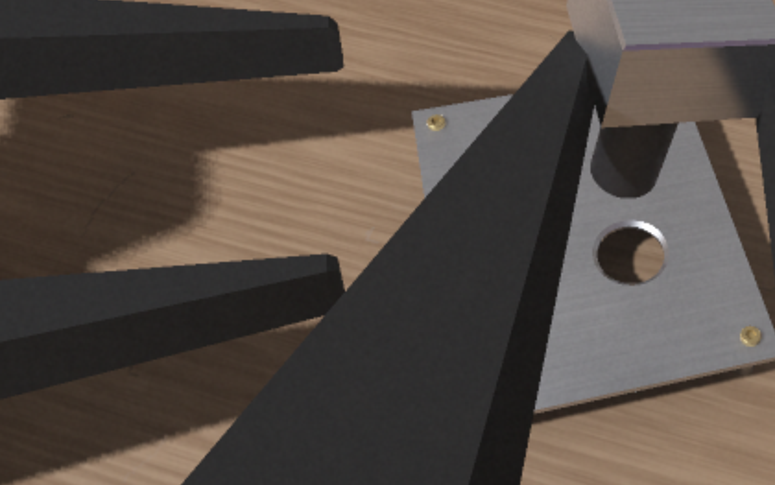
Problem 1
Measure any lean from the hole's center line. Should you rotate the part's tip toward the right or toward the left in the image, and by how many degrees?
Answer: Toward the right, 10°

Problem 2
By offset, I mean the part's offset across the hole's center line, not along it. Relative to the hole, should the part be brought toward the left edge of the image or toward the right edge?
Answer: It should be brought toward the right edge.

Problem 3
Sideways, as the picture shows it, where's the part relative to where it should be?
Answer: Too far left

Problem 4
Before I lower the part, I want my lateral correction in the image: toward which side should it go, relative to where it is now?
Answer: The right.

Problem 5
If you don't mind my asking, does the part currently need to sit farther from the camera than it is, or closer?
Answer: farther

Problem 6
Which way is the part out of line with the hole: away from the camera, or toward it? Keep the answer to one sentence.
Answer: It is out of line toward the camera.

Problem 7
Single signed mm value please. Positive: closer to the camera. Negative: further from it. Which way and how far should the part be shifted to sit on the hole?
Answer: -18
